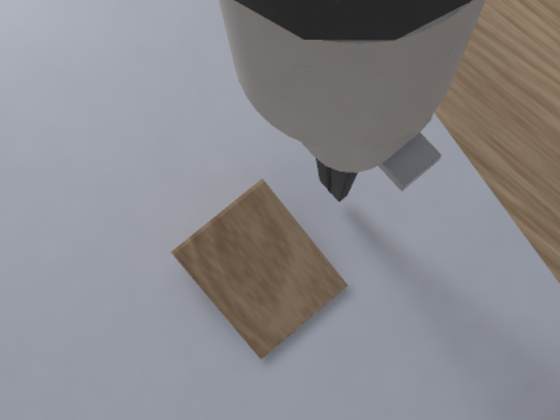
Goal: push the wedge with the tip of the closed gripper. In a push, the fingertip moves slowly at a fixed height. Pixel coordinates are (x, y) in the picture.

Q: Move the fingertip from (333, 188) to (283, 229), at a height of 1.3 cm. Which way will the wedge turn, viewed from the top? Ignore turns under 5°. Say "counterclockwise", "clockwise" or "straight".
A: straight
